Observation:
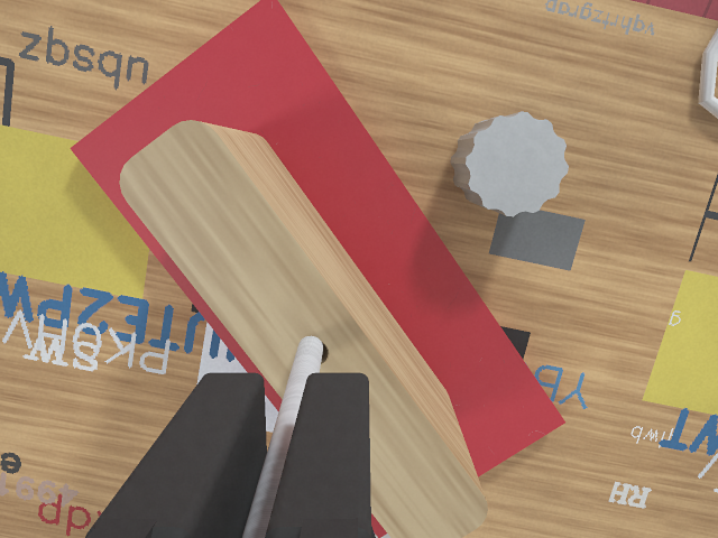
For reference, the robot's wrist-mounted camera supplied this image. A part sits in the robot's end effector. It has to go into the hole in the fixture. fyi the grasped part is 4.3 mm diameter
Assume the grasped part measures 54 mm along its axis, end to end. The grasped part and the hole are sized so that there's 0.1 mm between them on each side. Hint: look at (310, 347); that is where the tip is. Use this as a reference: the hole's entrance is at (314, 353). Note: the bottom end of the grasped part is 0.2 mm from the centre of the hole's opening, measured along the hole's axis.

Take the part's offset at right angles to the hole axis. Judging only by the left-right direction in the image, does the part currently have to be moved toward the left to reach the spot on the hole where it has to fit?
No

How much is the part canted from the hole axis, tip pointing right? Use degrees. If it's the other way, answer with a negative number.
-1

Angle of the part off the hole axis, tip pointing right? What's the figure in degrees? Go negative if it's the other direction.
-1

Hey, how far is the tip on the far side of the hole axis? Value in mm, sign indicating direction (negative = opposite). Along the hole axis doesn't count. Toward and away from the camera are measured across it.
-0.9

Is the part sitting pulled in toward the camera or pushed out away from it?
Pulled in toward the camera, 0.9 mm.
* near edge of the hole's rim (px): (317, 341)
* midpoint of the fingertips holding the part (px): (288, 469)
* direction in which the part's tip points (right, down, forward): [-0.02, -0.20, 0.98]
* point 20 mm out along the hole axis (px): (302, 403)
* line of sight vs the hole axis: 20 degrees
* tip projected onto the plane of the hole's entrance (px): (310, 347)
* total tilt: 1 degree
